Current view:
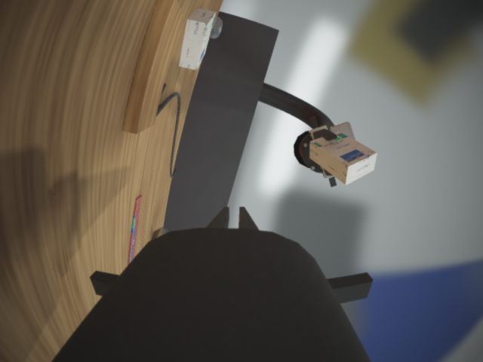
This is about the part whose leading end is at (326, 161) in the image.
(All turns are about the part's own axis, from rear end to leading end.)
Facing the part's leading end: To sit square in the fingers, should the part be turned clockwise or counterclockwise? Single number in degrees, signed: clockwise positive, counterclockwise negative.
-31.8
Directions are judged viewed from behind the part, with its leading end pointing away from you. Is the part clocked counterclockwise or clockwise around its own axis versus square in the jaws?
Counterclockwise
